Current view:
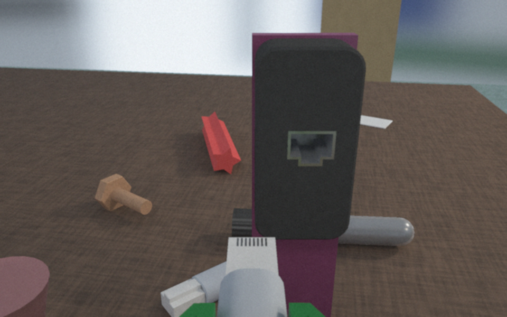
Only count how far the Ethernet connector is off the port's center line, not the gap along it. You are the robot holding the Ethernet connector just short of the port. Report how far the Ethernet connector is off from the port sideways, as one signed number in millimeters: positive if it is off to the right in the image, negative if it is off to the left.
-20 mm
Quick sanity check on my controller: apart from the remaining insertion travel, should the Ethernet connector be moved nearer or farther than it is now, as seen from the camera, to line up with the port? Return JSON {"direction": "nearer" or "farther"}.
{"direction": "nearer"}
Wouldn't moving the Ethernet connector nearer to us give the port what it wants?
Yes
